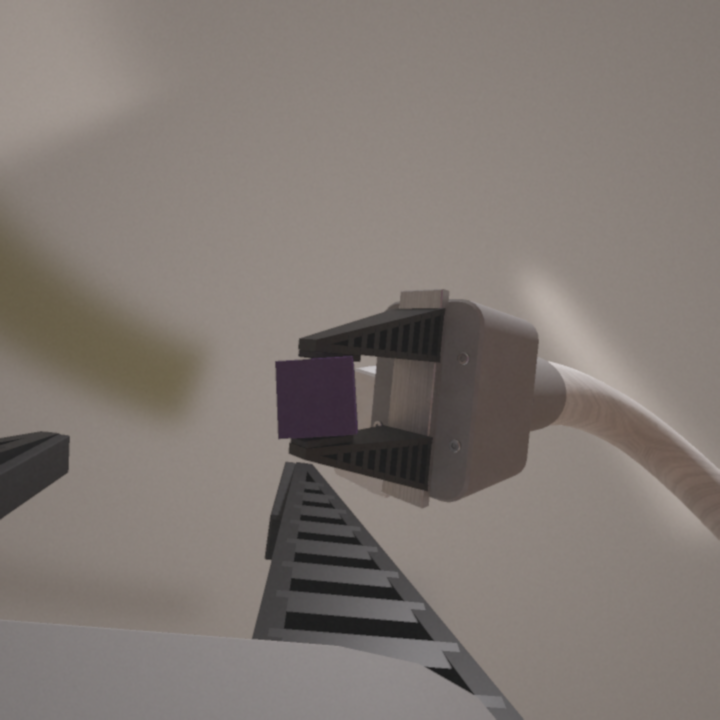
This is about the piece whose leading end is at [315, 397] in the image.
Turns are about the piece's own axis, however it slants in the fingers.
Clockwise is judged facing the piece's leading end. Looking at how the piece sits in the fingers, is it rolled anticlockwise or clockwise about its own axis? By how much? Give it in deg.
9.0 deg anticlockwise
